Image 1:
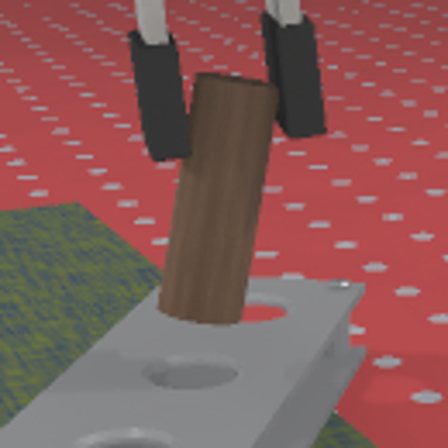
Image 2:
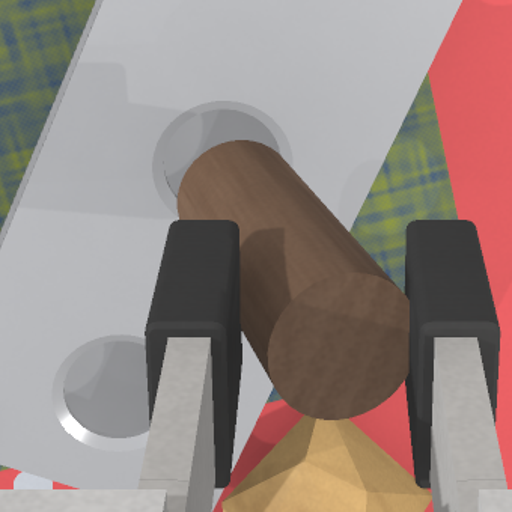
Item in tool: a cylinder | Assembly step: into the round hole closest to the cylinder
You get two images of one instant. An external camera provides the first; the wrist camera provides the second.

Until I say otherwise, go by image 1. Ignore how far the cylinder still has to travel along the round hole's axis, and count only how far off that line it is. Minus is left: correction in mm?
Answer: -2 mm

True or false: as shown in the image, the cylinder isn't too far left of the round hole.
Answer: True

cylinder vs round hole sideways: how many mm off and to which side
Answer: 2 mm, right

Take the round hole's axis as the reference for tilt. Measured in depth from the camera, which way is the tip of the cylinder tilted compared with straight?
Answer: Toward the camera

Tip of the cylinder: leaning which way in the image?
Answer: Left

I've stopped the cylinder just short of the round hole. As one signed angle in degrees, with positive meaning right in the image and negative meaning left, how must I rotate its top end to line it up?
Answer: -11°
